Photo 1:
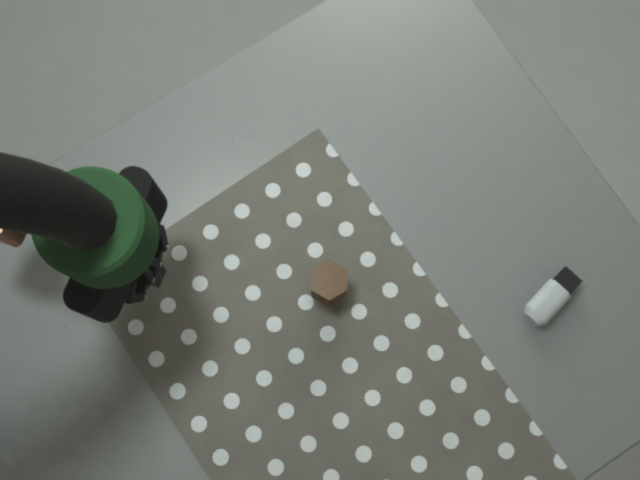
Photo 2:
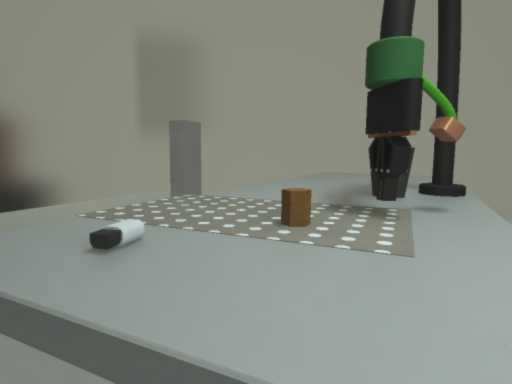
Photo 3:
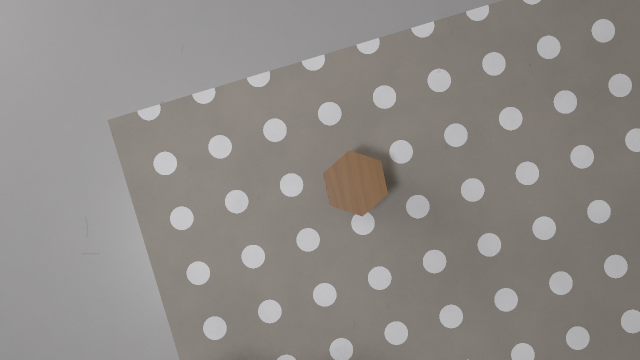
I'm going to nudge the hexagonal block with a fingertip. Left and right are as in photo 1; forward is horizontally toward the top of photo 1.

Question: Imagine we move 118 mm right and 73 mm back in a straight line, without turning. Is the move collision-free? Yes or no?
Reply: Yes
